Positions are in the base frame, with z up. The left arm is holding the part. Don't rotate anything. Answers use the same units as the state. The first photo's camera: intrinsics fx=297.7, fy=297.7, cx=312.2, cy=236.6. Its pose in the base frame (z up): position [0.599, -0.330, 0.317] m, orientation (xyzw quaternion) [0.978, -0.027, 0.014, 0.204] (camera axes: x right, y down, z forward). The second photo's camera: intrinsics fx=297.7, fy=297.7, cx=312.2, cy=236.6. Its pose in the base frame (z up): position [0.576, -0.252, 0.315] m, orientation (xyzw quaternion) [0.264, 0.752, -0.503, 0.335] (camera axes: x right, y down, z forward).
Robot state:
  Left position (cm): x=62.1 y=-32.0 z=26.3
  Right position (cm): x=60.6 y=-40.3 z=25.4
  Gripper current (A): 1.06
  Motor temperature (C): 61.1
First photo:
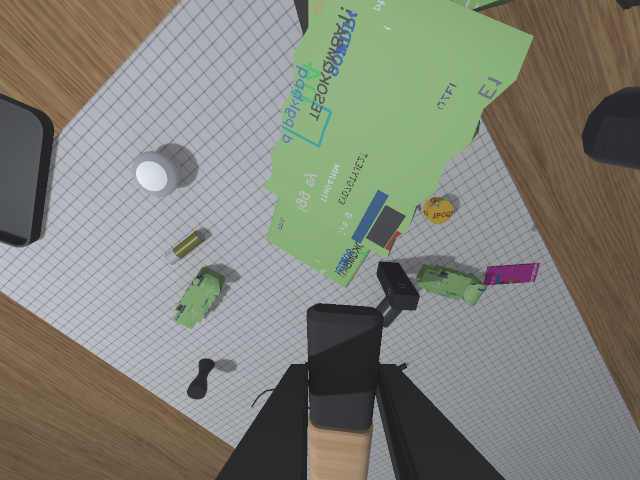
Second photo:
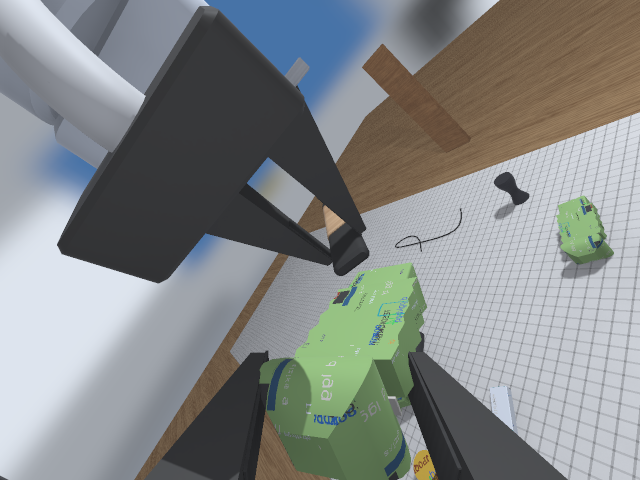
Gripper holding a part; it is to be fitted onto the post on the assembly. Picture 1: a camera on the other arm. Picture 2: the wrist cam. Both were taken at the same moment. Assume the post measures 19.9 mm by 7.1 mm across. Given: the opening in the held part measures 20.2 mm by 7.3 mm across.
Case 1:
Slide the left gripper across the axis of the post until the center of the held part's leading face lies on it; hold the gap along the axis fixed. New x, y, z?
x=62.8 y=-32.1 z=27.7
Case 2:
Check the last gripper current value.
1.06 A
